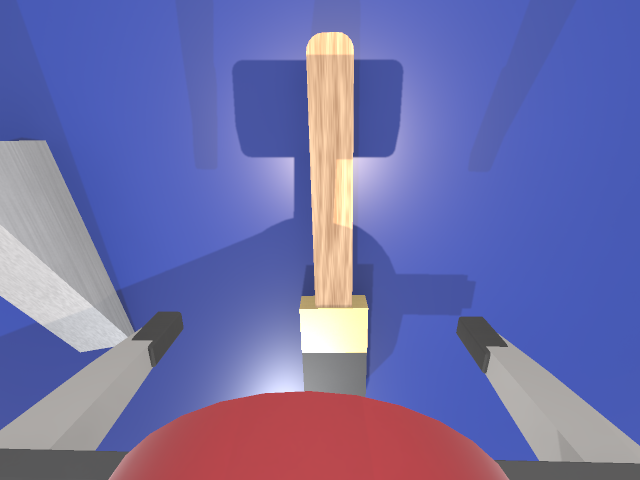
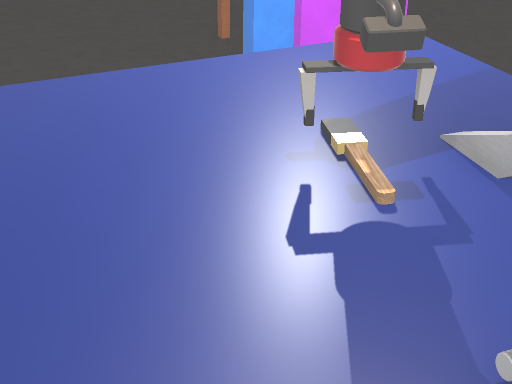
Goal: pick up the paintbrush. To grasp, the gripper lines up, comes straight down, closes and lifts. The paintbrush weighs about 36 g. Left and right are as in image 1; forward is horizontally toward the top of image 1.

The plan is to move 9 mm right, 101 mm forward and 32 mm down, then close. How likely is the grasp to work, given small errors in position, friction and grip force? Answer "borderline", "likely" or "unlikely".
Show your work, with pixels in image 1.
Open fingertips: (207, 47) and (485, 48)
Their height above the table: 8 mm
Way in: clear.
The fingers overlap it by 4 mm from their tips.
Width at the pads: 17 mm
Once gripped, the pads press on it head-on.
Weight: about 36 g
Center of mass: (333, 285), 103 mm horizontally from the middle of where it's gripped
The pads can hold that.
Answer: likely

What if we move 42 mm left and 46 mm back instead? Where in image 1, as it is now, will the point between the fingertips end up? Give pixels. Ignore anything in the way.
(224, 411)

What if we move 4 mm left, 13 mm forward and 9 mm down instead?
(310, 282)
